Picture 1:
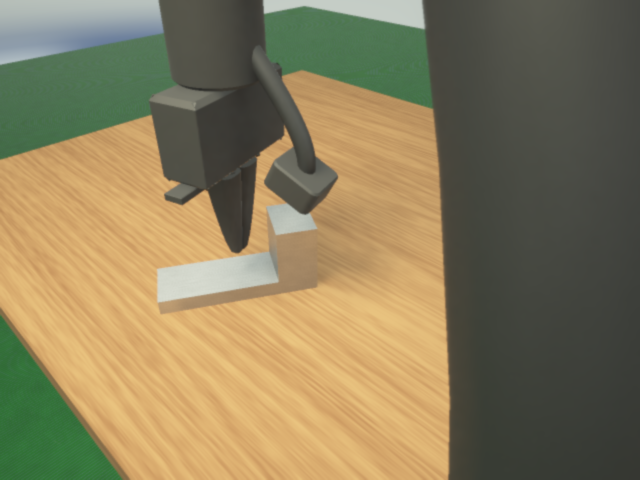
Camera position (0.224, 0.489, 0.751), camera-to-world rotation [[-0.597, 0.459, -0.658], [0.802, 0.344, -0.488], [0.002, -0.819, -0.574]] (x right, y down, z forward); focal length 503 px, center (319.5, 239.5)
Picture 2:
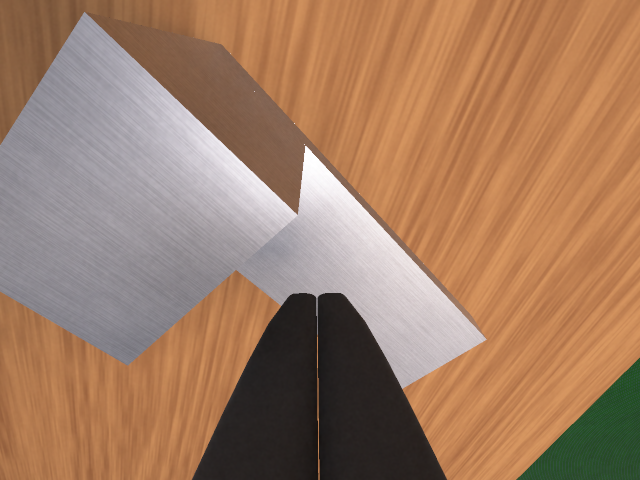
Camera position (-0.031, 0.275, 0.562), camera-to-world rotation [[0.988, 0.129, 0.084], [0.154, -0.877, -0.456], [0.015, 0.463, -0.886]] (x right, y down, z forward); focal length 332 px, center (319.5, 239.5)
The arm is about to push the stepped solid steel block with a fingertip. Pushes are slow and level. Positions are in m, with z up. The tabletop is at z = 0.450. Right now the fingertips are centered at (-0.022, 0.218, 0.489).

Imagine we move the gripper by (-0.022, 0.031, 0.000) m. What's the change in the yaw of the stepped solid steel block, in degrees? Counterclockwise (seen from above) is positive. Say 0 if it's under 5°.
0

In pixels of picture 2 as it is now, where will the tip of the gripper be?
(239, 186)
